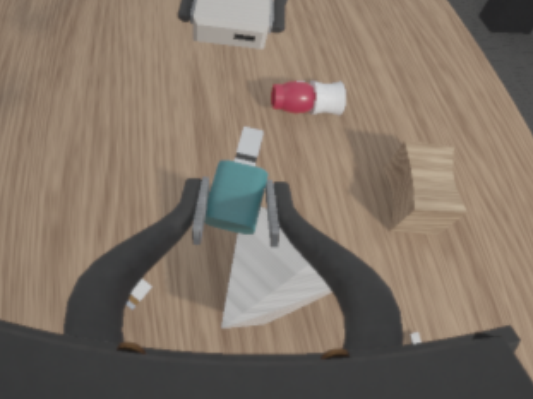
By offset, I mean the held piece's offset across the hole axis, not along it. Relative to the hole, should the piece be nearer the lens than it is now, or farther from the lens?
Nearer
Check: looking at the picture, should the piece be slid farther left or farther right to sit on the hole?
Farther left
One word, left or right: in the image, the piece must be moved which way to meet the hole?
left
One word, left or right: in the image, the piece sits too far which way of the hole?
right
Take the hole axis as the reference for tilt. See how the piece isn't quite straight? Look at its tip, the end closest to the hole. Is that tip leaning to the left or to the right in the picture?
Right
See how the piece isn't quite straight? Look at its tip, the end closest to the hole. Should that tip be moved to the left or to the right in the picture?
Left
